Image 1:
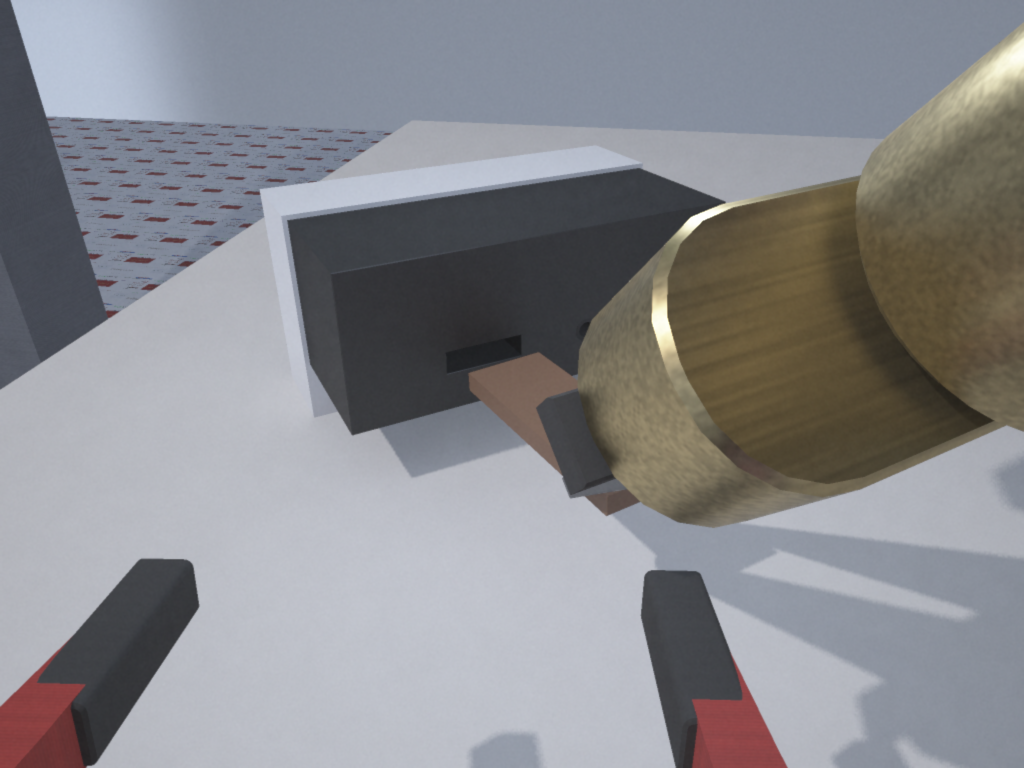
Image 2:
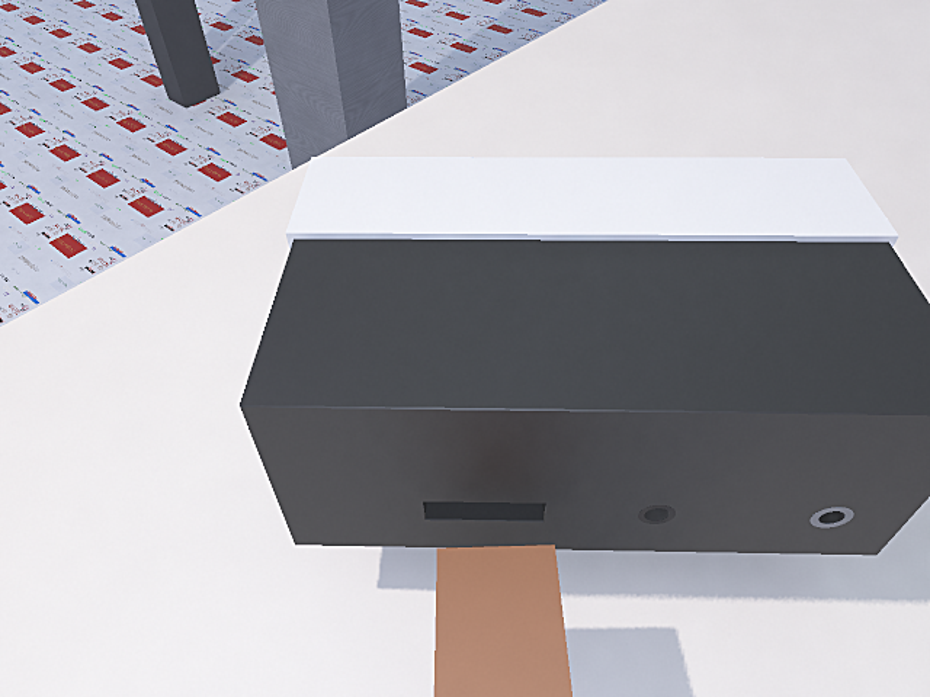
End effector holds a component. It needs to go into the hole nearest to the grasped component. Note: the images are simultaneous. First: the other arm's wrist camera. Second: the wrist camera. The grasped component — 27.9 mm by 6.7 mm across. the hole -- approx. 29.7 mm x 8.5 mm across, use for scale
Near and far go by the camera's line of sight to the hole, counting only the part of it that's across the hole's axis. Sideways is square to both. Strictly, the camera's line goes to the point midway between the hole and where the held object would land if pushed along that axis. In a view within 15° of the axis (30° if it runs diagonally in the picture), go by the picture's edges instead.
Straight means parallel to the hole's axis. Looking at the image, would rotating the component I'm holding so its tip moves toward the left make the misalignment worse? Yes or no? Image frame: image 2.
Yes
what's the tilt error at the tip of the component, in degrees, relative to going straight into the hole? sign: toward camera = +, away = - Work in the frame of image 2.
-2.1°
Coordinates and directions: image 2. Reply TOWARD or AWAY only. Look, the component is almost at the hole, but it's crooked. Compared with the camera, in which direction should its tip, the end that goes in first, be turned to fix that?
TOWARD
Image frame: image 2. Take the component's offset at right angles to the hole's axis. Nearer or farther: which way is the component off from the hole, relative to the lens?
Farther
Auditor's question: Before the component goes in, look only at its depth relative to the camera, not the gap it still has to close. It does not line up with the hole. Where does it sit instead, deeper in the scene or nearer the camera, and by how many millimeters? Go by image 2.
Deeper in the scene, 2.8 mm
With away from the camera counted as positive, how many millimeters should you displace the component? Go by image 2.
-2.8 mm
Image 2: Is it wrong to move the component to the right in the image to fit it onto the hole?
Yes
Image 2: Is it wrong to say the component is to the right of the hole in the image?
No
